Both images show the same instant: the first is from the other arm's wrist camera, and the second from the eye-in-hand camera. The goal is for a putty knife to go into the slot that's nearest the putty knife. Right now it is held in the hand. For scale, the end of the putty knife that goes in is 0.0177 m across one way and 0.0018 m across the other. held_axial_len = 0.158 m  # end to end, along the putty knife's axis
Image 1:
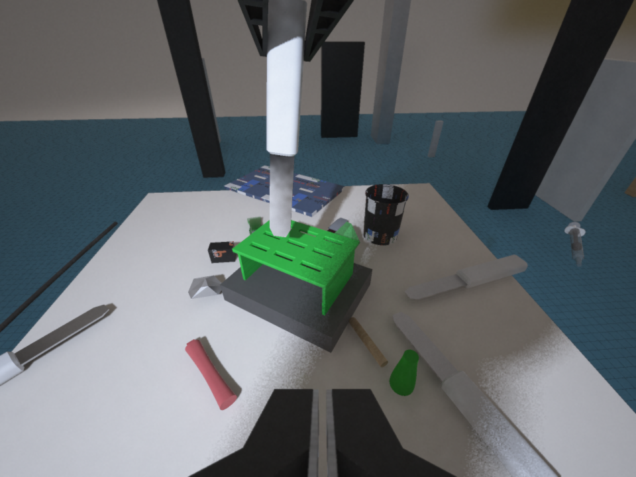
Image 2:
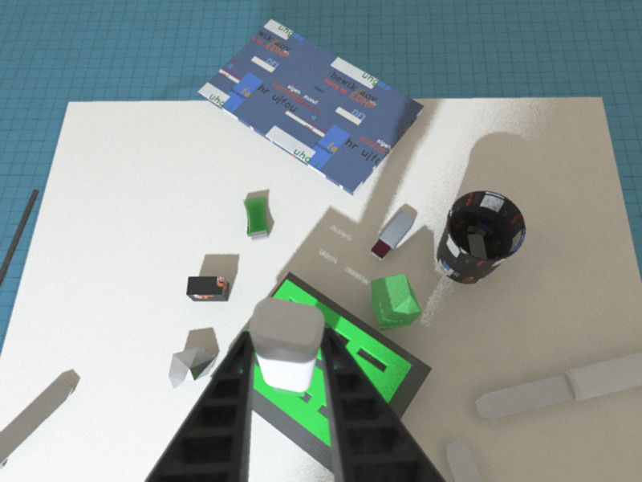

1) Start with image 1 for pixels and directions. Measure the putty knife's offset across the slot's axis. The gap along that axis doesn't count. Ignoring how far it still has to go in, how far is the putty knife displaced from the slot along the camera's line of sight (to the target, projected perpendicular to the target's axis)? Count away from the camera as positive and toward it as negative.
-5 mm

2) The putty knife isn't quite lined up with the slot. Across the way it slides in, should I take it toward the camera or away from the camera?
away

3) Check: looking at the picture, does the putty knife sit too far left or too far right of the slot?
Too far left

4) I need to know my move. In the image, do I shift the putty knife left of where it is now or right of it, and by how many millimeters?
Right of it, 2 mm

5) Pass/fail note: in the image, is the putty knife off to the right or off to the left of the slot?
Off to the left

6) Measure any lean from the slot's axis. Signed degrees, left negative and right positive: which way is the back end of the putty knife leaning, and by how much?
+6°

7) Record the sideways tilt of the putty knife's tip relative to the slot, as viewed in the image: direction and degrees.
Left, 6°

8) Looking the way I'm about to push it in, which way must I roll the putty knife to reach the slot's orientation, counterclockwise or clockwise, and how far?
Clockwise, 24°.

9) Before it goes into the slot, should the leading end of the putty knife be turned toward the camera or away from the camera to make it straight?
away

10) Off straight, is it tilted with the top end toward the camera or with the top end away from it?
Top away

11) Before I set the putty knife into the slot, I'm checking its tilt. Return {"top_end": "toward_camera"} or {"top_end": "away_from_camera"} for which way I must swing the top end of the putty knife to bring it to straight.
{"top_end": "toward_camera"}

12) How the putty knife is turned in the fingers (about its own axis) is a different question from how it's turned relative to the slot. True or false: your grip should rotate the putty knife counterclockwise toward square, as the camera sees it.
True
